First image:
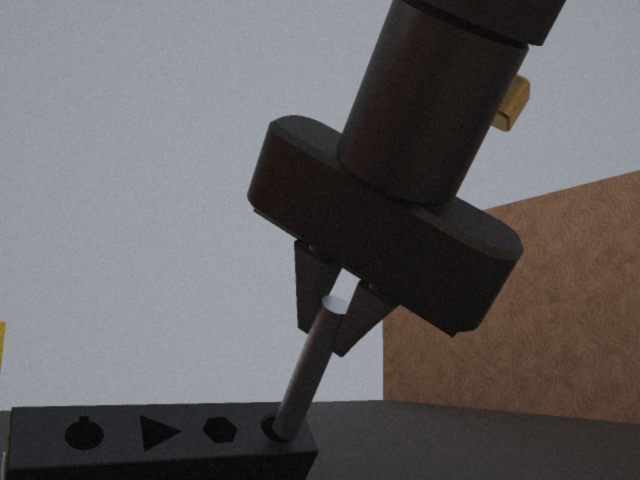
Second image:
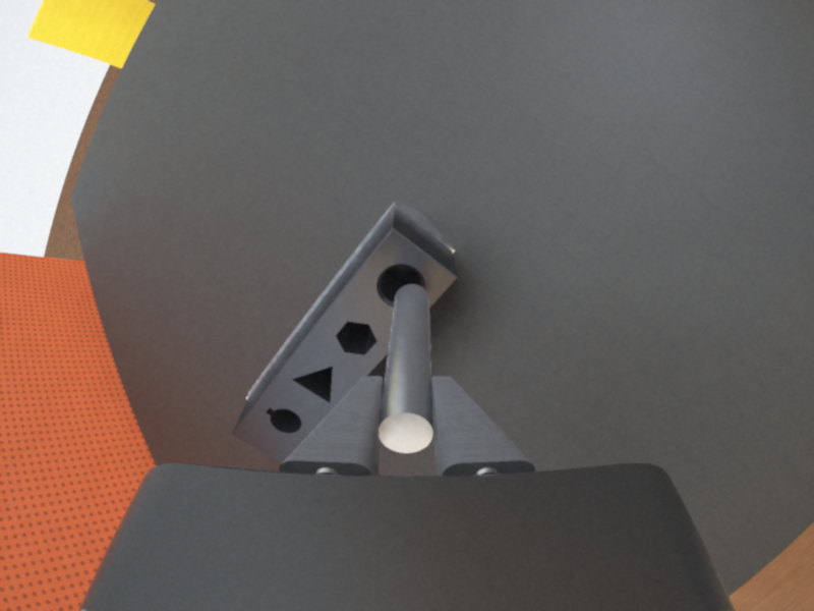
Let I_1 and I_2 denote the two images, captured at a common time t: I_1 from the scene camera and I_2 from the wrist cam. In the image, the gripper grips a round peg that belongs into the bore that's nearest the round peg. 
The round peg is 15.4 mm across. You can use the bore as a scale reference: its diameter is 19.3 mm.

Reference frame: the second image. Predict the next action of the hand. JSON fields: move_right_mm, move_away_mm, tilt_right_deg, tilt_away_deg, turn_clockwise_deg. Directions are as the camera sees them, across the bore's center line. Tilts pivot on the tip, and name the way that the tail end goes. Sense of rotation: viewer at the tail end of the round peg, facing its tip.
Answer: {"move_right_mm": -5.1, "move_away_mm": -3.7, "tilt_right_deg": 1, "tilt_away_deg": 1, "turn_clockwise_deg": 0}
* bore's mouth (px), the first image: (279,427)
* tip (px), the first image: (285,428)
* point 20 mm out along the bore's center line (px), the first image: (289,403)
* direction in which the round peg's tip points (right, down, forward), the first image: [-0.31, 0.84, 0.44]
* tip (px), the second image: (412,299)
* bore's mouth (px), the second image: (401,286)
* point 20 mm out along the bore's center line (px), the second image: (400,306)
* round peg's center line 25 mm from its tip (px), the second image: (410,326)
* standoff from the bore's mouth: 6 mm
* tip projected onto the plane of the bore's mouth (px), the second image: (411,294)
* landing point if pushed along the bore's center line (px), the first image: (282,436)
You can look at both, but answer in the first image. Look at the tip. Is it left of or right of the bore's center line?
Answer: right
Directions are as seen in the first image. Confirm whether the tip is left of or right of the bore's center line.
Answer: right
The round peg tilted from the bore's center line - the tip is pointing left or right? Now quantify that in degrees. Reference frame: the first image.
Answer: right, 1°
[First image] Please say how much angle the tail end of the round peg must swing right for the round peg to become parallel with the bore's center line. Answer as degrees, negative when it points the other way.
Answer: 1
